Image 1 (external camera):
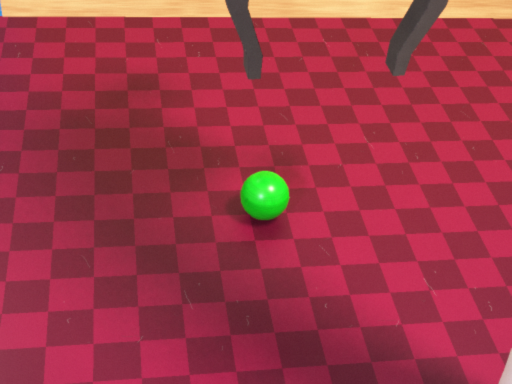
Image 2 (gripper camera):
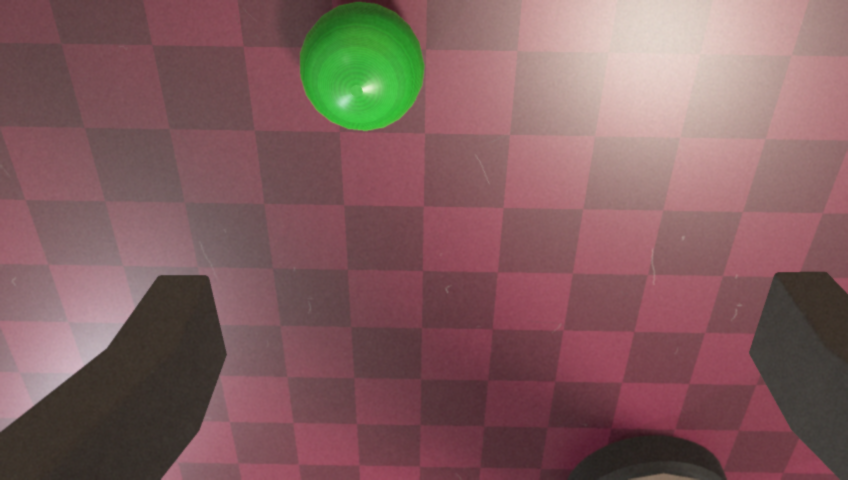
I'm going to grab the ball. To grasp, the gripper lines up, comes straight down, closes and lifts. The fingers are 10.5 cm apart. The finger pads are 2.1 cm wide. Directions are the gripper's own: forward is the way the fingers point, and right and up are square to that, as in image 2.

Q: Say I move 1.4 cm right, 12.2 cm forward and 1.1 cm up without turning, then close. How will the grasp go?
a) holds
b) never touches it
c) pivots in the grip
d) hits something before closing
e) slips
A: d

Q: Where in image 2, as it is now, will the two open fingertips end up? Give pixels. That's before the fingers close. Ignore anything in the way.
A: (350, 54) and (668, 50)

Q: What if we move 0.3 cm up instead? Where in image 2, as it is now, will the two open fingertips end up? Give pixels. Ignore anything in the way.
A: (216, 306) and (764, 304)

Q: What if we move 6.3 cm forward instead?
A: (278, 167) and (668, 164)
